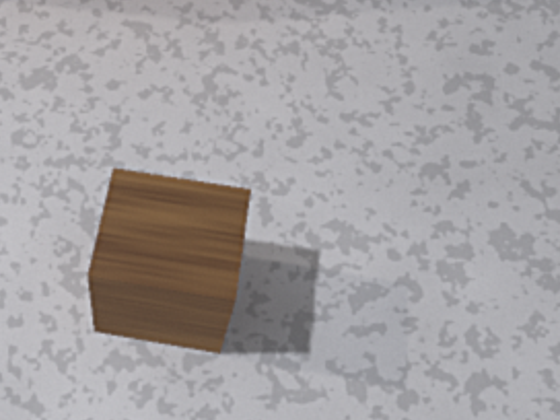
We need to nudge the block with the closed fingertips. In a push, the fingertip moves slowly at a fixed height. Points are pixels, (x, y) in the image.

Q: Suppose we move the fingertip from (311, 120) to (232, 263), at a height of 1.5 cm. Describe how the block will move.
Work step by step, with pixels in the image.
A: In the image, it goes mostly down.
The center of mass is at (168, 264).
The push's line passes right of the center of mass.
Pushing down, right of the center of mass, turns it clockwise.
Answer: It slides, and turns clockwise by about 15° (seen from above).
